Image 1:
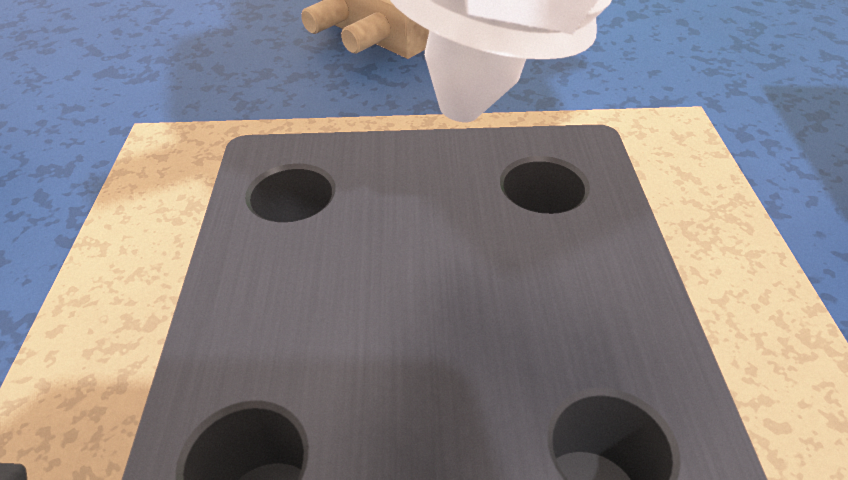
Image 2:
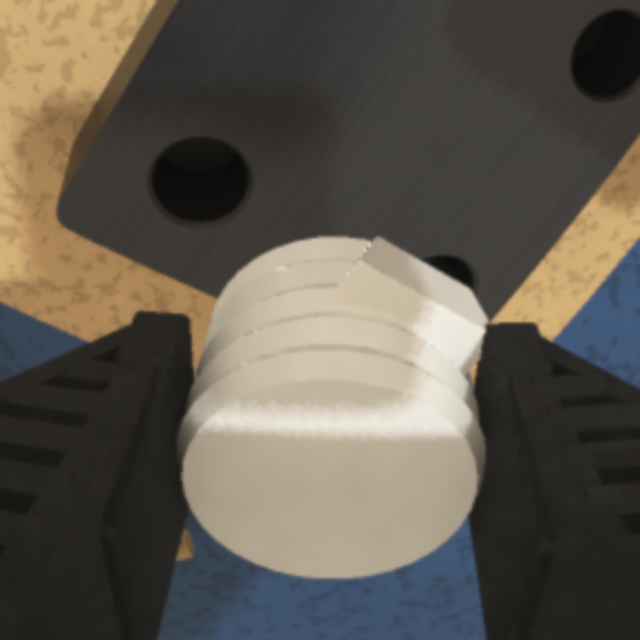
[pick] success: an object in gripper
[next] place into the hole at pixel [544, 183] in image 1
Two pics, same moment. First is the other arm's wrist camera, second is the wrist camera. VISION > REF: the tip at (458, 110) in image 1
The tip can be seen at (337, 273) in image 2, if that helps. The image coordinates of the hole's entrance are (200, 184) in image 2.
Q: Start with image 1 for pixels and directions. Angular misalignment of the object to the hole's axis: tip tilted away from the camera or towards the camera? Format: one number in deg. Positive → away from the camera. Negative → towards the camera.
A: -3

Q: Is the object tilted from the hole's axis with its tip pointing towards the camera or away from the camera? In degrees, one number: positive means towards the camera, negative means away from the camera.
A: +3

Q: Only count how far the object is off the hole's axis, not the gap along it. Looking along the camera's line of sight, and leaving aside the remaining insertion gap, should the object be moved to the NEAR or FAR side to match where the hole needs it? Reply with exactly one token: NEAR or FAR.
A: FAR

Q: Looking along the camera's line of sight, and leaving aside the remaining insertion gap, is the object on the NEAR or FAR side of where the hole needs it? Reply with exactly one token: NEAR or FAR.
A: NEAR

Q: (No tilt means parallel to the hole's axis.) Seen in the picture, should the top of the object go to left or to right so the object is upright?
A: left

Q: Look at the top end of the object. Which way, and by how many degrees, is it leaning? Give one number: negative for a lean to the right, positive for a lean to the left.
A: -12°

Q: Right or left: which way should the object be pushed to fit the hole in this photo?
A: It should be pushed to the right.

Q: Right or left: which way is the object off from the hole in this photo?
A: It's off to the left.
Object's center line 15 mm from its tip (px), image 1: (486, 14)
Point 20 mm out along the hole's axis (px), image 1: (560, 84)
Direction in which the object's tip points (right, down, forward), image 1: [-0.21, 0.70, 0.68]
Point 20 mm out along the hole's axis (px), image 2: (204, 261)
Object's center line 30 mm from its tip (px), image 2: (332, 421)
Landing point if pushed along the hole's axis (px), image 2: (314, 197)
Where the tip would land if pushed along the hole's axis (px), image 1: (455, 211)
